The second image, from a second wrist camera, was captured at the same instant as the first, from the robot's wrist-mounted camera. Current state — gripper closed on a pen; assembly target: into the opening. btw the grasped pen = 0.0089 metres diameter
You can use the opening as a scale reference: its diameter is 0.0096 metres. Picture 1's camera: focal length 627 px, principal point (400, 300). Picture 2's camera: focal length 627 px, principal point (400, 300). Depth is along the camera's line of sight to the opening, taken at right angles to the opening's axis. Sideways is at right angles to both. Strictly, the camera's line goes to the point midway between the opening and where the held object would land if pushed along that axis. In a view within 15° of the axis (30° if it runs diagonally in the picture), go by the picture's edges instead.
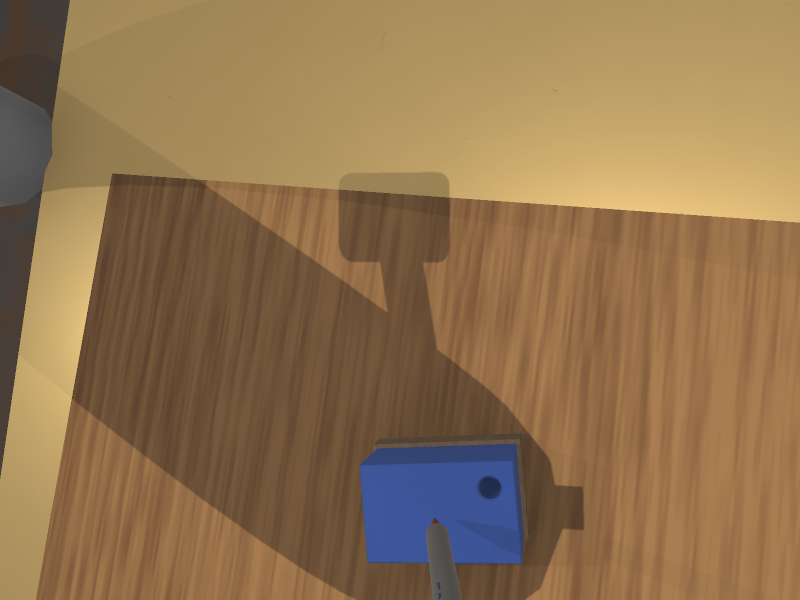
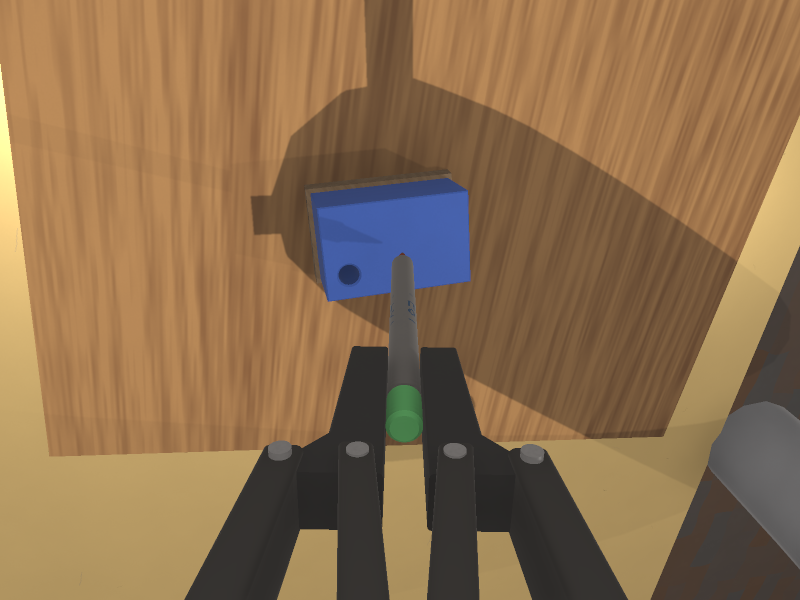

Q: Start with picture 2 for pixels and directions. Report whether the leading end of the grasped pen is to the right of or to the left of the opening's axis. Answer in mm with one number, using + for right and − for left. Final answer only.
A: +26
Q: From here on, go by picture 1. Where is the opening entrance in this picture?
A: (489, 488)
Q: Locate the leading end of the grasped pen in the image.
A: (434, 519)
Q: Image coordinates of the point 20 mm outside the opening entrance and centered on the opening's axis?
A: (486, 503)
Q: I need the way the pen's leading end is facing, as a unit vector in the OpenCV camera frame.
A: [0.00, 0.00, 1.00]
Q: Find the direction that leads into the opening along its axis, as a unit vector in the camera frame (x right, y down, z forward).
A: [0.22, -0.01, 0.98]
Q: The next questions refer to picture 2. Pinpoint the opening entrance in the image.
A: (349, 275)
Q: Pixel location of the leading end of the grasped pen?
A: (402, 253)
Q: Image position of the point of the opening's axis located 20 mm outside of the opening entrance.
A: (355, 290)
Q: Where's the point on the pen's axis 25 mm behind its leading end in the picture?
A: (402, 271)
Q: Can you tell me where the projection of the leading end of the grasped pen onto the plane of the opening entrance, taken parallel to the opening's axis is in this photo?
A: (398, 247)
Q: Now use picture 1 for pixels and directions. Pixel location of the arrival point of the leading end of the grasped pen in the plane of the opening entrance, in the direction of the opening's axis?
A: (437, 512)
